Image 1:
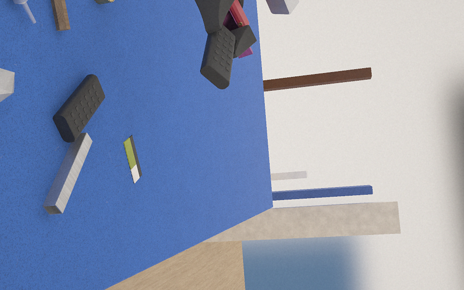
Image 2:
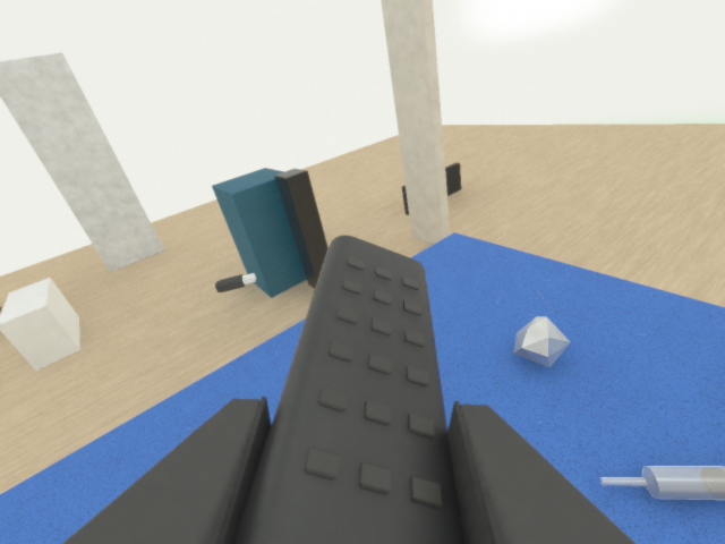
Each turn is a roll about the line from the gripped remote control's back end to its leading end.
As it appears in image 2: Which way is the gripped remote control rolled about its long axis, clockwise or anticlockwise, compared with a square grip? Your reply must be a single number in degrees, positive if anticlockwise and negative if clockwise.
-20

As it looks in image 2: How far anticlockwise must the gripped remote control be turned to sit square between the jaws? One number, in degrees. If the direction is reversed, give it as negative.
+20

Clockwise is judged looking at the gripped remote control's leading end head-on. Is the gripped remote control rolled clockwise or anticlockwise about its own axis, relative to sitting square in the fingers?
anticlockwise
